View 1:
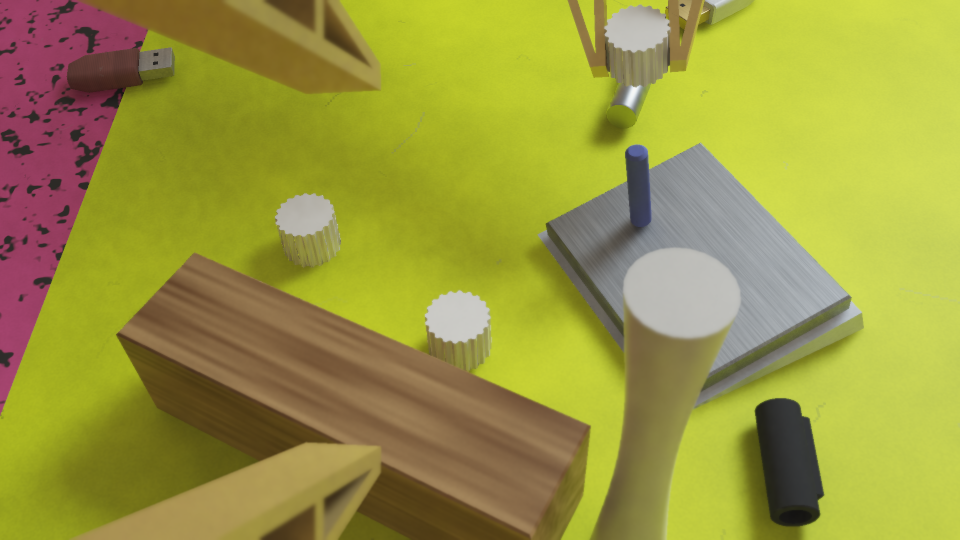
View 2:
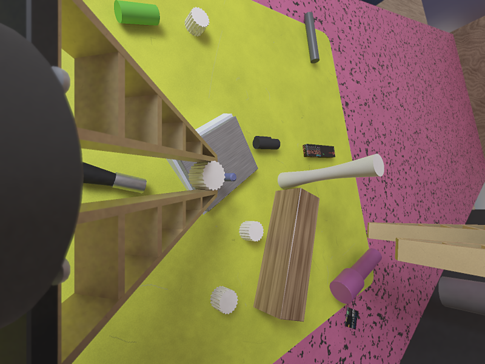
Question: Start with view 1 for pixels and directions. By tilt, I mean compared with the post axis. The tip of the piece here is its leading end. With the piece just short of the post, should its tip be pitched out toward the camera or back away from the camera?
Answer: Out toward the camera

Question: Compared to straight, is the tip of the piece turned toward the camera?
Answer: No

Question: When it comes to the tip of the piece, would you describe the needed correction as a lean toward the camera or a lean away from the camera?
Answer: Toward

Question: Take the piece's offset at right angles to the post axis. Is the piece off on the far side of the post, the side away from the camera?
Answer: Yes

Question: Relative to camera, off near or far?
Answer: Far

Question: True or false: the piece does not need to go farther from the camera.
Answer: True

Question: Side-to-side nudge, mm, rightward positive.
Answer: -2.1 mm

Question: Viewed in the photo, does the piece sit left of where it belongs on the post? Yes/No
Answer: No
